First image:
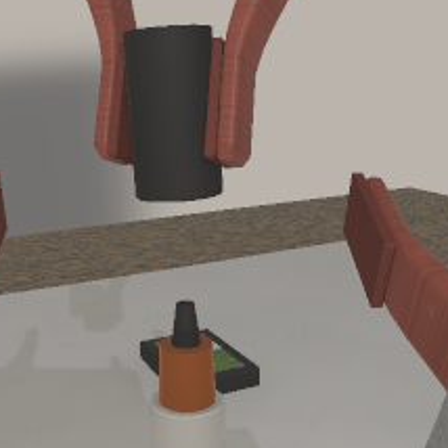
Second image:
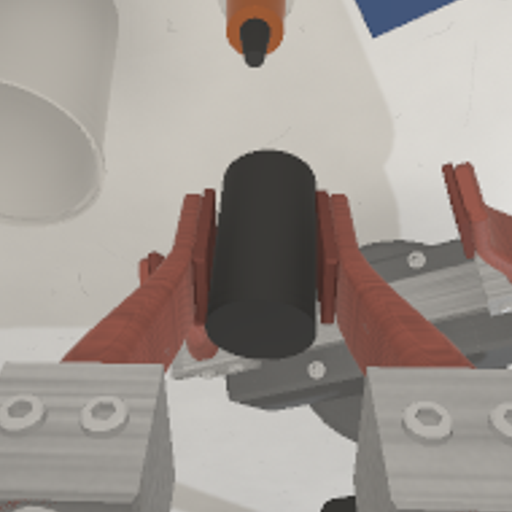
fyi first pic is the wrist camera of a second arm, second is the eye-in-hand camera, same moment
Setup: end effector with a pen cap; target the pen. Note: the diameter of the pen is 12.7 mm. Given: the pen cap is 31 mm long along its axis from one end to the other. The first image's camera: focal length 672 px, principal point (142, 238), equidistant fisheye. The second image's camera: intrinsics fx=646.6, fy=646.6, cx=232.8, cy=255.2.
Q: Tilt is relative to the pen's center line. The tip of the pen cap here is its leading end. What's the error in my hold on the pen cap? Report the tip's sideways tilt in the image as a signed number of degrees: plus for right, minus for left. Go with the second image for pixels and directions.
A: 2°
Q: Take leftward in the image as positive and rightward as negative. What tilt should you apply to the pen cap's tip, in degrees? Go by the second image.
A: 2°
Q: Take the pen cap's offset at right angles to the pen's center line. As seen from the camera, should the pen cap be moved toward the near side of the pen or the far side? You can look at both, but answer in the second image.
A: near
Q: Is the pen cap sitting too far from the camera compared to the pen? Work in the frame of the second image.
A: Yes
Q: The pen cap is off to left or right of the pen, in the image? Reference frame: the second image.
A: Right
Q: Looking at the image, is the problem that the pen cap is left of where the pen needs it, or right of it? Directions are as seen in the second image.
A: It's right of it.
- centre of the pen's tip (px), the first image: (185, 303)
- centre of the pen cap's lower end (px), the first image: (179, 194)
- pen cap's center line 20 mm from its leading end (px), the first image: (171, 87)
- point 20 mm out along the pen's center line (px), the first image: (182, 209)
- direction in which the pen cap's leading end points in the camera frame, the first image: [0.08, 0.97, 0.22]
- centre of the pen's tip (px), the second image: (254, 59)
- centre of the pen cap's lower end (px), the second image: (269, 183)
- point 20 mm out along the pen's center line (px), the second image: (252, 128)
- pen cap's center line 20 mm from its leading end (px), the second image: (264, 273)
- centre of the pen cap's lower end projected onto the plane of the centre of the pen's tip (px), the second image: (269, 96)
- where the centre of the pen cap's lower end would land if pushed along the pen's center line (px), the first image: (183, 318)
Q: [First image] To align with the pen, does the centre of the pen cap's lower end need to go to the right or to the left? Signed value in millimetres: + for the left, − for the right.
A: -1
